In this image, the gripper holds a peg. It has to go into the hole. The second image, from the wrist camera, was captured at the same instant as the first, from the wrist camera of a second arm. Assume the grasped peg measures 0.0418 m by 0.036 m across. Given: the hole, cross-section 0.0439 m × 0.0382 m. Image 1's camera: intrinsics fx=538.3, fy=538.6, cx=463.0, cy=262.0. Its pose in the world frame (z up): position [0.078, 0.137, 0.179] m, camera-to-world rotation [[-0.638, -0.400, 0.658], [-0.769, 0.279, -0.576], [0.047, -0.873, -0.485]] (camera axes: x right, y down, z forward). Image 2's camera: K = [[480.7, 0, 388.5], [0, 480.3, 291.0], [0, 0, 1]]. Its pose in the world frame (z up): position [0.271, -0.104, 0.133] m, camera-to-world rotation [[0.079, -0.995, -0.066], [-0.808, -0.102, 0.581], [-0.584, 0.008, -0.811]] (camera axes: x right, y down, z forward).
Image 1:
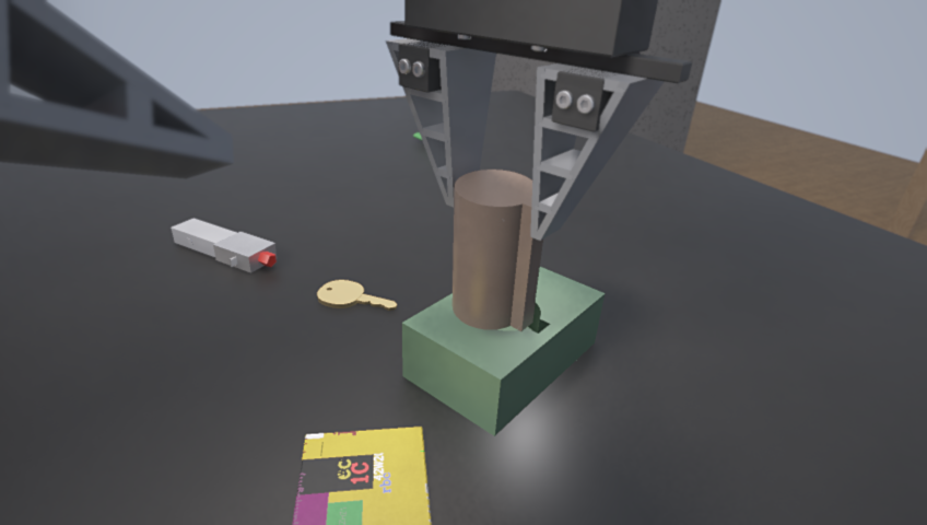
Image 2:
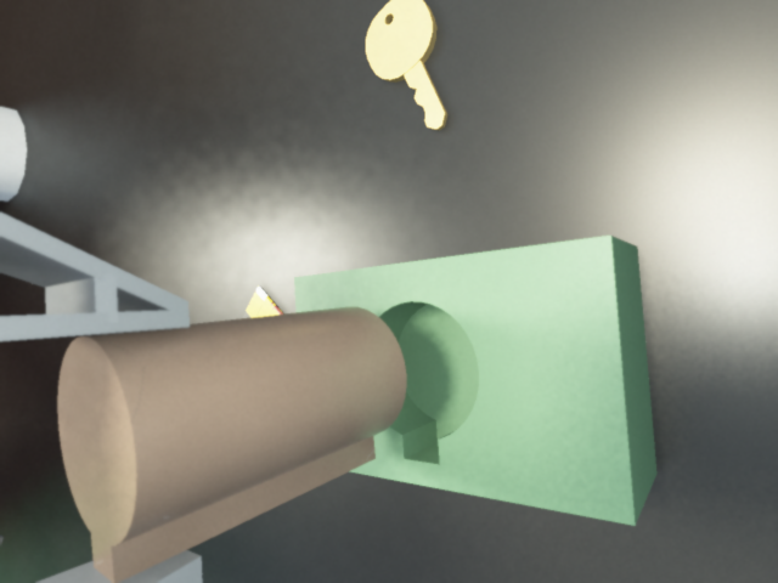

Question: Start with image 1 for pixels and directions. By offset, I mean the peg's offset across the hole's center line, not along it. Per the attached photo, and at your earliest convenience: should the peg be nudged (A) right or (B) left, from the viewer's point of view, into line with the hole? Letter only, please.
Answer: A

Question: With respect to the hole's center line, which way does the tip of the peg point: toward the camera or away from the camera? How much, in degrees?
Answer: Away, 5.0°

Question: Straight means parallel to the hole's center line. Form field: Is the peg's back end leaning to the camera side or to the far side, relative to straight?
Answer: The back end leans 5.0° to the camera side.

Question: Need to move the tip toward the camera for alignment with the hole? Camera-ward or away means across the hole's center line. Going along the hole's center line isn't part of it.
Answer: No

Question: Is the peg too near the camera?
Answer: Yes
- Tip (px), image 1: x=488, y=306
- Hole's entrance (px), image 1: x=504, y=309
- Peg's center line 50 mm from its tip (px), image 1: x=493, y=218
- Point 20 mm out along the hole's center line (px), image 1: x=508, y=276
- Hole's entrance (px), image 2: x=415, y=370
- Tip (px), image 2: x=355, y=370
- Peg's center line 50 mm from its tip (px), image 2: x=180, y=416
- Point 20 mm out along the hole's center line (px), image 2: x=370, y=382
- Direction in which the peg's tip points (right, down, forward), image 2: [0.64, -0.05, 0.76]
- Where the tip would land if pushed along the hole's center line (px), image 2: x=374, y=366
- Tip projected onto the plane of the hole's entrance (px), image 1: x=486, y=320

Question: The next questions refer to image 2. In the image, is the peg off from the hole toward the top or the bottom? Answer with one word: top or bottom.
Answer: top

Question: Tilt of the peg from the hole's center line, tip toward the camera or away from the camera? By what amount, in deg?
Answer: Toward, 4.9°

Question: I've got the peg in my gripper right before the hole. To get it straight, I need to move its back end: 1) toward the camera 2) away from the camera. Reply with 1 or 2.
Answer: 1
